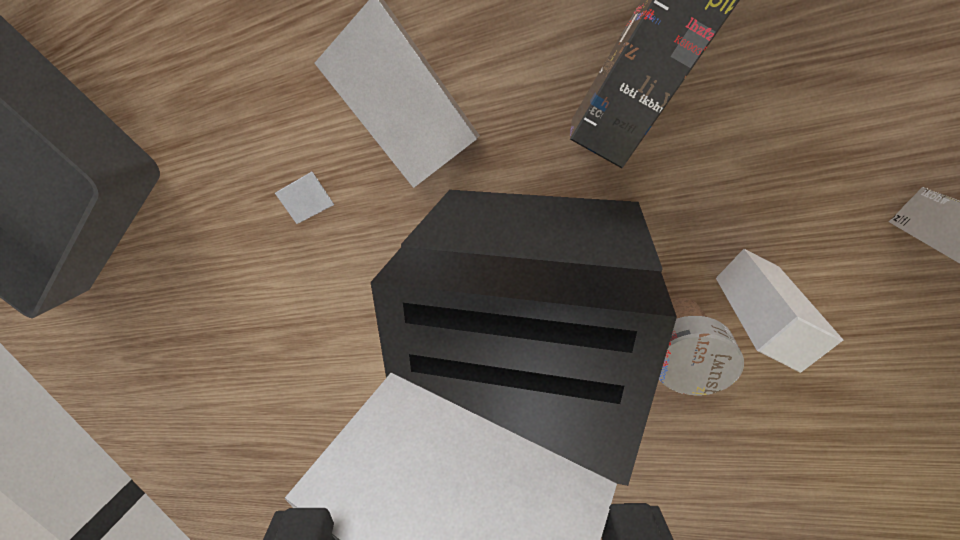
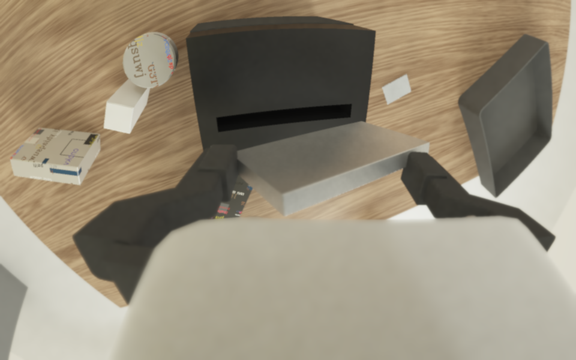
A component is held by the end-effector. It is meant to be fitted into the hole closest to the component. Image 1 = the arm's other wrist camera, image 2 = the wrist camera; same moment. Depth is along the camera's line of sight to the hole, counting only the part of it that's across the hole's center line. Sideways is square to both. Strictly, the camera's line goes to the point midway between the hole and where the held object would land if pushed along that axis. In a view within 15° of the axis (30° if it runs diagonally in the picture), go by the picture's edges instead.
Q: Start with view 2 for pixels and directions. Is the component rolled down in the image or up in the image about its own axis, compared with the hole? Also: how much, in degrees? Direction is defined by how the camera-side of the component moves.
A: Up, 1 degree
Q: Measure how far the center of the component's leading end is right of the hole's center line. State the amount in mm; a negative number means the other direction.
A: 1
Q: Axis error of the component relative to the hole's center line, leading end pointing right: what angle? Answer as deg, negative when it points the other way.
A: -21
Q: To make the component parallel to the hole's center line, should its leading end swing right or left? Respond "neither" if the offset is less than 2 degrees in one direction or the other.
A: Right
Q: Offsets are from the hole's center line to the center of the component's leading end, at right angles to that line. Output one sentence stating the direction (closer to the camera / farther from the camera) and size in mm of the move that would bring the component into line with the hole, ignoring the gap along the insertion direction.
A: Move it 3 mm closer to the camera.
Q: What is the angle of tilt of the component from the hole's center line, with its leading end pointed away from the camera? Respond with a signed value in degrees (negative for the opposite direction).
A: 2
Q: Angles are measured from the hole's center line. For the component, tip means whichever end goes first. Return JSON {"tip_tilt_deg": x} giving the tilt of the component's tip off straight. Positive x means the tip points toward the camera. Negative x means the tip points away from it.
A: {"tip_tilt_deg": -2}
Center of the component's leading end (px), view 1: [490, 427]
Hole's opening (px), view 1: [510, 378]
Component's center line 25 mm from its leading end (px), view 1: [436, 522]
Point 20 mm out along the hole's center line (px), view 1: [499, 432]
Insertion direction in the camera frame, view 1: [0.21, -0.48, 0.85]
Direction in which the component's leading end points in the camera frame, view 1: [0.49, -0.58, 0.65]
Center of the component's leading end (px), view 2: [305, 141]
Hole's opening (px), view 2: [287, 116]
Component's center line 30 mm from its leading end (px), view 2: [355, 163]
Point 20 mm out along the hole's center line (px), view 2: [298, 135]
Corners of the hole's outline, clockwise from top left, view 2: [216, 117], [351, 103], [350, 117], [218, 132]
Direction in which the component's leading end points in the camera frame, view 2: [-0.51, -0.35, 0.78]
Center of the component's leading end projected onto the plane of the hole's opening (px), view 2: [292, 120]
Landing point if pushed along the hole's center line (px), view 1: [503, 370]
